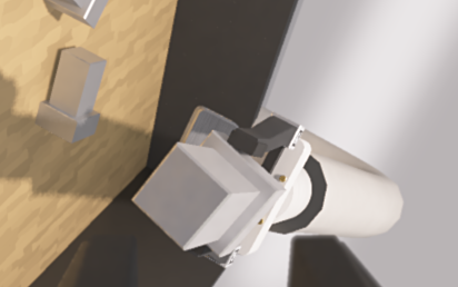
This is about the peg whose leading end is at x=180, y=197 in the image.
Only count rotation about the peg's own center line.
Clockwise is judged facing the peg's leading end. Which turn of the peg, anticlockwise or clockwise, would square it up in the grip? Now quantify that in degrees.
13.7 degrees anticlockwise
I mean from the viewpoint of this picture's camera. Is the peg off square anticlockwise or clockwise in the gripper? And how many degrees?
13.7 degrees clockwise
